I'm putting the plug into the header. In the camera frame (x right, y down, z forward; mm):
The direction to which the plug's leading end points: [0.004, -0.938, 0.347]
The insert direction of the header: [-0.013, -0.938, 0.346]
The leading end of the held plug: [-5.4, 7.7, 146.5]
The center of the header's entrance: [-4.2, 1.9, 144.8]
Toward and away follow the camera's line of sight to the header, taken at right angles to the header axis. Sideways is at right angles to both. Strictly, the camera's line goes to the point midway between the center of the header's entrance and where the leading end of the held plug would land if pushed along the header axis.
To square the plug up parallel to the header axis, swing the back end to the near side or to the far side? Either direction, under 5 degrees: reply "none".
none
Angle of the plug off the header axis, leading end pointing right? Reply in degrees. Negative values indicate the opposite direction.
+1
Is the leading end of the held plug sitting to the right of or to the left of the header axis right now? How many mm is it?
1.1 mm left
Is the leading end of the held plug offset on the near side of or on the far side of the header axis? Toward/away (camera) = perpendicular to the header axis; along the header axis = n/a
far side
